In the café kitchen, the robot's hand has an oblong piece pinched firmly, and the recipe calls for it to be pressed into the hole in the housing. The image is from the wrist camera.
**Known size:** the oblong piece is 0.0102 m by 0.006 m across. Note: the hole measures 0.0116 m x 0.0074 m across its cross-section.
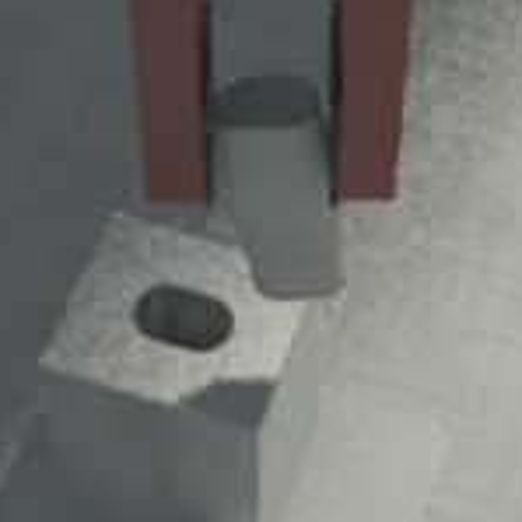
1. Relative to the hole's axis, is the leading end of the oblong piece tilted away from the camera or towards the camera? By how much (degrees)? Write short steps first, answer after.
If it were straight, the oblong piece would be seen about 32° from end-on
It's seen about 27° from end-on
Its upper end leans 32 - 27 = 5° towards the camera, so its leading end points away from the camera
Final answer: away, 5 degrees
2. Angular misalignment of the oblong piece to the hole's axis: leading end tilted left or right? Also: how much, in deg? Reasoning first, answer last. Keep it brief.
Leading end at (301,275)
30 mm back along its center line: (269,129)
If it were straight, that would be at (305,102)
The difference has a component of 37.1 px left
At about 10.97 px/mm, that's 37.1 / 10.97 = 3.4 mm
Its upper end leans asin(3.4 / 30) = 7° that way, so its leading end points right
Final answer: right, 7 degrees
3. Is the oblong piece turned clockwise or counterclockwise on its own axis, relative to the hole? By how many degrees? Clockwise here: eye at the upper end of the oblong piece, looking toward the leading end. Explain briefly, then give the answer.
Across its leading end, its midline runs from (253,278) to (349,273)
Matched to the hole, that would run from (255,264) to (346,287)
So it's rolled about 20° counterclockwise
Final answer: counterclockwise, 20 degrees
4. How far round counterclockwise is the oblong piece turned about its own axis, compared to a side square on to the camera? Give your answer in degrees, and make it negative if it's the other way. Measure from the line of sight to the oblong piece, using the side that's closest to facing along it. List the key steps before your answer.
Across its leading end, its midline runs from (253,278) to (349,273)
Square to the camera, that would run from (253,286) to (348,265)
So it's rolled about 10° clockwise
Final answer: -10
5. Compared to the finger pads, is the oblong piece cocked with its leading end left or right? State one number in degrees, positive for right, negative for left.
+6
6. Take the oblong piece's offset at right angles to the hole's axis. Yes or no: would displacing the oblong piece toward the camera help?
No
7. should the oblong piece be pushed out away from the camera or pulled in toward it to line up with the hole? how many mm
pushed out away from the camera, 7.3 mm
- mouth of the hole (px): (183,317)
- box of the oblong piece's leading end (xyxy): [253, 249, 349, 303]
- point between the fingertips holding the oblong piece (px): (271,155)
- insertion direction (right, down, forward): [-0.04, 0.63, 0.78]
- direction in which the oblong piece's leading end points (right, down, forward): [0.06, 0.55, 0.83]
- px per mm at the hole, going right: 8.8
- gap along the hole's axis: 19.8 mm
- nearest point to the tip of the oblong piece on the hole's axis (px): (176,221)
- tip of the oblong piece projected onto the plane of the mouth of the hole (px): (298,369)
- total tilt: 8 degrees
